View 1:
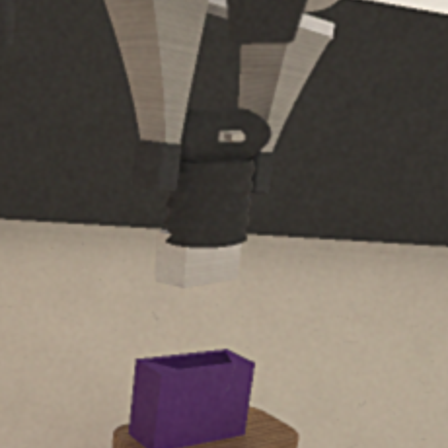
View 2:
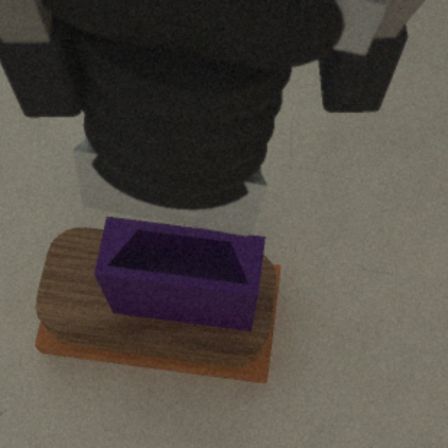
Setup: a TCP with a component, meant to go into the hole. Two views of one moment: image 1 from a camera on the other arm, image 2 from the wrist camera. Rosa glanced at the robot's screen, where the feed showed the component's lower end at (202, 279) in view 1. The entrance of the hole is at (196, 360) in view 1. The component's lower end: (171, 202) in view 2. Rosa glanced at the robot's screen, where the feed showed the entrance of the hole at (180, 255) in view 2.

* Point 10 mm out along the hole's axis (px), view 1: (199, 335)
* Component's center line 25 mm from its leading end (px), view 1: (208, 211)
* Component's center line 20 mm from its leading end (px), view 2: (176, 139)
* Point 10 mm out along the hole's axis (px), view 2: (178, 237)
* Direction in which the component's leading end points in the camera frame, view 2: [-0.13, 0.34, 0.93]
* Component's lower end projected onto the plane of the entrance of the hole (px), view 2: (179, 263)
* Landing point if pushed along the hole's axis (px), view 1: (193, 358)

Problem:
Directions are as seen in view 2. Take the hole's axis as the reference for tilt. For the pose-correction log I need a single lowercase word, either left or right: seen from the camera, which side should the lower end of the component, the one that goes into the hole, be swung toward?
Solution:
right

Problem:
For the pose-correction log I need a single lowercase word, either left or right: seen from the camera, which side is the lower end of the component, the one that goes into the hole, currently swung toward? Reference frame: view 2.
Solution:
left

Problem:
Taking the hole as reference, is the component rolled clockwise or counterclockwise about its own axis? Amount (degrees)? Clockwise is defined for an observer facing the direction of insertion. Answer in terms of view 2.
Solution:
0°

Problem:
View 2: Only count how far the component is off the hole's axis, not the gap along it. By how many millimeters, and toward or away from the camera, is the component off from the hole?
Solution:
2.2 mm toward the camera.

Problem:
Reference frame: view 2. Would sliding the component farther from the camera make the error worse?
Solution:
No

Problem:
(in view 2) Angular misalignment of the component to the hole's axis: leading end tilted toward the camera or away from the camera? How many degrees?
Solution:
3° toward

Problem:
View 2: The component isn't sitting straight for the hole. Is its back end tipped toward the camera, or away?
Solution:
Away
